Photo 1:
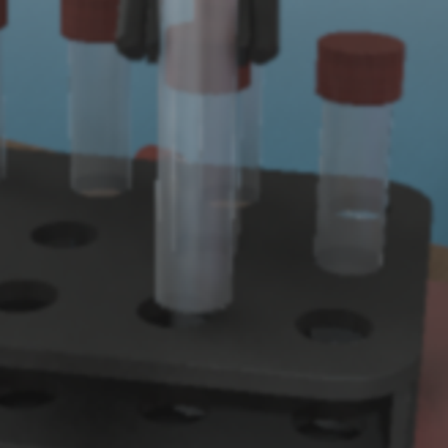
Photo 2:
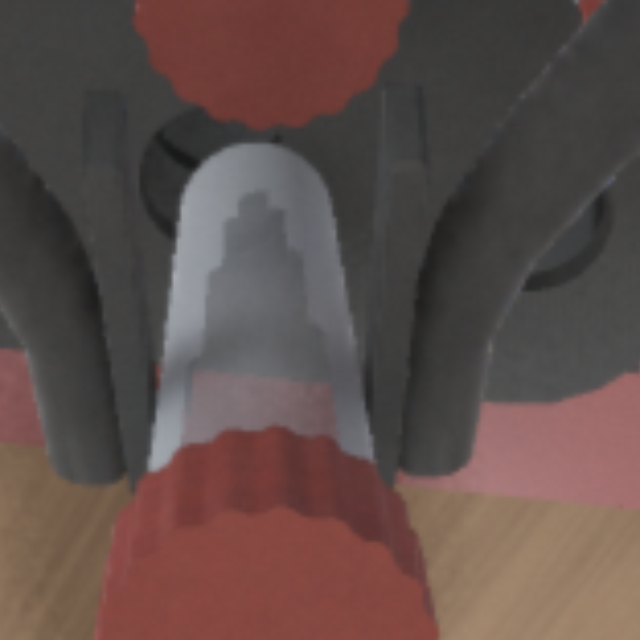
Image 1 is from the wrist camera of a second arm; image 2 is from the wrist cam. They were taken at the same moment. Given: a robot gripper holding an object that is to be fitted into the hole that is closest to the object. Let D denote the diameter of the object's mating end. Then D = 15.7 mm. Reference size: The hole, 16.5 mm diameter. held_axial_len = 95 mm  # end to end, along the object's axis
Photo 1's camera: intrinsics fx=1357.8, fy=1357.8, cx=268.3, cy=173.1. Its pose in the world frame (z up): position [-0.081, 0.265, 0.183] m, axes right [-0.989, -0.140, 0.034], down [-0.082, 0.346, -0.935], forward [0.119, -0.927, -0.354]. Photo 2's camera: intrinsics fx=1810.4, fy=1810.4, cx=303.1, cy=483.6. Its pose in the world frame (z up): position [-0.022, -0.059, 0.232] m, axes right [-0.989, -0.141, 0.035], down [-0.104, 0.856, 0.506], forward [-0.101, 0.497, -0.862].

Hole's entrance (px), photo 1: [175, 310]
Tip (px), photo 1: [193, 302]
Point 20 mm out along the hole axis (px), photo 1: [176, 224]
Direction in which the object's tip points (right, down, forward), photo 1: [-0.03, 0.97, 0.24]
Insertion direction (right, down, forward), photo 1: [-0.03, 0.93, 0.35]
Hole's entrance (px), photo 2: [217, 181]
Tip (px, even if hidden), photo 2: [256, 215]
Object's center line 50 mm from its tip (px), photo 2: [260, 384]
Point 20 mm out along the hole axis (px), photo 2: [216, 257]
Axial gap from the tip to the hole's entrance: 3.2 mm
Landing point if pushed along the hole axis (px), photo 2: [256, 203]
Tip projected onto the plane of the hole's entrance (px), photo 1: [193, 316]

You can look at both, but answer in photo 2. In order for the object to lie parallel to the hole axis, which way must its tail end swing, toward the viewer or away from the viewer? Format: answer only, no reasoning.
Away

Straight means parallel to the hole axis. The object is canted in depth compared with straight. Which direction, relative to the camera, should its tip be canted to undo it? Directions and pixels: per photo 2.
Toward the camera

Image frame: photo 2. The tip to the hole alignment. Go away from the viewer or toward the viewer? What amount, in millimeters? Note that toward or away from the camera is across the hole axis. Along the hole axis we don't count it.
Toward, 2.5 mm

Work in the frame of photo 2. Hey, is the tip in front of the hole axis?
No

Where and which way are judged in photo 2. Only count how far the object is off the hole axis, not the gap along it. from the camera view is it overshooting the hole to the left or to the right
to the right

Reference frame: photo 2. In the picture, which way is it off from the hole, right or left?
right
